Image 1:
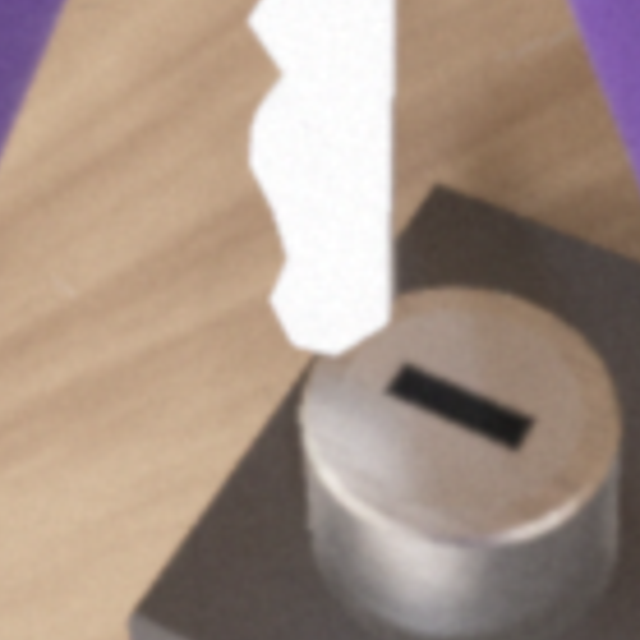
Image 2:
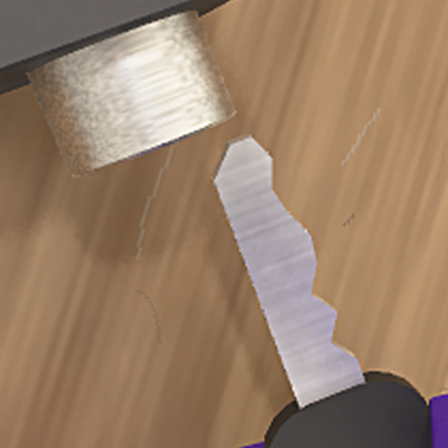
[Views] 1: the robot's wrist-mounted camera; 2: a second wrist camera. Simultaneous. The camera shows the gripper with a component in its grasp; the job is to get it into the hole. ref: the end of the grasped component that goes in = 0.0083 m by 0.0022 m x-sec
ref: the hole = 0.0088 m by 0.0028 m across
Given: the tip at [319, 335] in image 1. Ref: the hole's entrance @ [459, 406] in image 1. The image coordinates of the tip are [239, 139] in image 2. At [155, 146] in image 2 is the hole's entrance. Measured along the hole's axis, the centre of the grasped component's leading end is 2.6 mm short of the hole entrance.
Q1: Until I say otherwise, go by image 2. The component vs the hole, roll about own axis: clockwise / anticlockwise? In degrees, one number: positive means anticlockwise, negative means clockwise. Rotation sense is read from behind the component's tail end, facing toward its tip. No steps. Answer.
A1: 15
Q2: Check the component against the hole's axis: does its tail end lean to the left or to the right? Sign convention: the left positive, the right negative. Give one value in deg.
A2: 1
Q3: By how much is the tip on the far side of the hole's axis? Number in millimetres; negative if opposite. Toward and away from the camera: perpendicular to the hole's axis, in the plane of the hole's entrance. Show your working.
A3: Image 2: tip at [239, 139], hole at [155, 146]
Image 1: tip at [319, 335], hole at [459, 406]
Let g be the gap along the axis, d the offset away from image 2's camera, and s the offset to the right in image 2
s ≈ 8.6 mm
In image 2 it looks 2.5 mm out along the axis: 1.0 g - 0.04 d = 2.5
In image 1 it looks 4.0 mm out along the axis: 0.62 g + 0.77 d + 0.16 s = 4.0
Solving: g = 2.6 mm, d = 1.4 mm
So: 1.4
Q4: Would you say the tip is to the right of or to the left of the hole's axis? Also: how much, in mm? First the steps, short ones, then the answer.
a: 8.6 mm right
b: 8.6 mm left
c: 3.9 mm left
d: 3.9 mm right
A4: Tip at [239, 139], hole at [155, 146]
Gap along the axis ≈ 2.6 mm
Pushed straight in, it lands at [230, 116]
Its miss has a component of 81.2 px to the right
Scale that way ≈ 9.44 px/mm
Offset = 81.2 / 9.44 = 8.6 mm
So: a
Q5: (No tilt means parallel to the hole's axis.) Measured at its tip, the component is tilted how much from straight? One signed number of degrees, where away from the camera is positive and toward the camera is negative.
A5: -9°
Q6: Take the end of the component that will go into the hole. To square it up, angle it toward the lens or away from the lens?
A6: Away from the lens
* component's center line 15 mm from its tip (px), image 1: [320, 130]
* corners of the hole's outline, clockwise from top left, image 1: [403, 360], [538, 419], [517, 454], [381, 393]
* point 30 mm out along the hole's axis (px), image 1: [448, 30]
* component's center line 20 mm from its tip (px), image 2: [298, 301]
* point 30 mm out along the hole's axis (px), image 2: [259, 399]
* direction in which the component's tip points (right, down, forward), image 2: [-0.30, -0.87, -0.38]
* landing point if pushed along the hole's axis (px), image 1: [321, 363]
